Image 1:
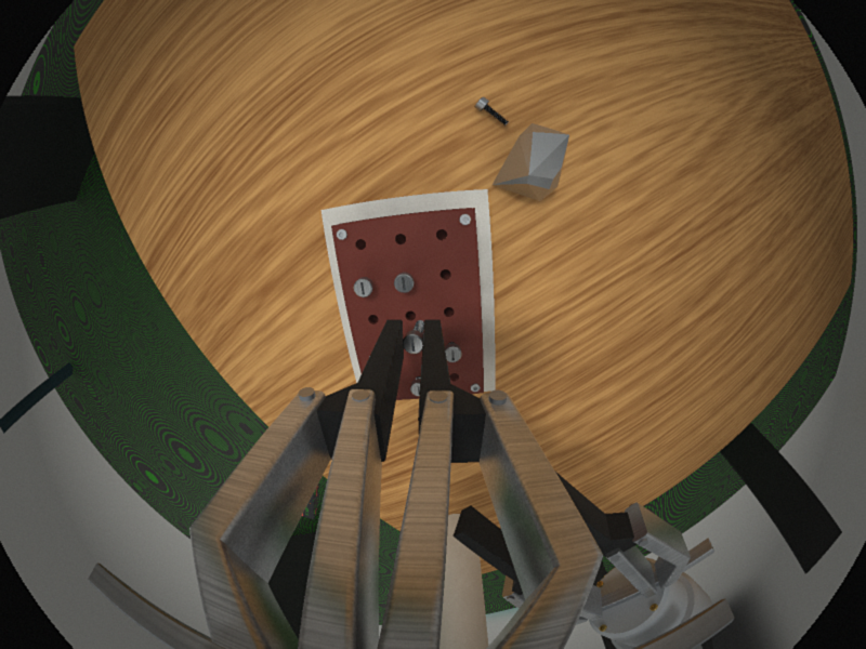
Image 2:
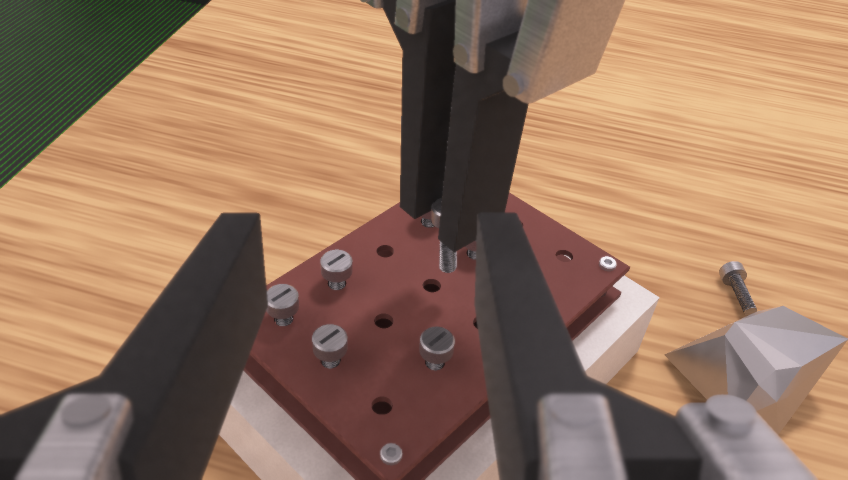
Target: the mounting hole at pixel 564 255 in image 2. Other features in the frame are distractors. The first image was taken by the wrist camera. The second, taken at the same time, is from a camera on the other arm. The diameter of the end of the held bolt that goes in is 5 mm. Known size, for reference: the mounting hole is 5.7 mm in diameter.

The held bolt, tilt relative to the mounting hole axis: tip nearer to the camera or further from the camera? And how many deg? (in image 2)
Nearer, 4°
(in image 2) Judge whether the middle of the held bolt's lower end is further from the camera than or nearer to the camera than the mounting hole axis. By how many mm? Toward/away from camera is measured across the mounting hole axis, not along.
Nearer, 28.0 mm
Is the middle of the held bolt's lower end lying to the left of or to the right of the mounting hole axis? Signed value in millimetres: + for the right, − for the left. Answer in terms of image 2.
-34.4
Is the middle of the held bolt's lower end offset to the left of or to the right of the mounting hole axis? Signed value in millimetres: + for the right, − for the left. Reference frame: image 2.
-34.4
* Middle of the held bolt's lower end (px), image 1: [420, 324]
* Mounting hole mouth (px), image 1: [441, 234]
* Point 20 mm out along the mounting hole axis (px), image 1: [443, 239]
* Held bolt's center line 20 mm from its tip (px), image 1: [413, 341]
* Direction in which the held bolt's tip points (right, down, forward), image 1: [0.11, -0.38, 0.92]
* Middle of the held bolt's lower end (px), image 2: [447, 267]
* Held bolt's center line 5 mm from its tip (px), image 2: [448, 254]
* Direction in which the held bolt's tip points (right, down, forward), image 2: [0.02, 0.79, 0.61]
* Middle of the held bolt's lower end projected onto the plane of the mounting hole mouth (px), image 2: [444, 296]
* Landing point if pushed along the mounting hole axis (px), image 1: [421, 315]
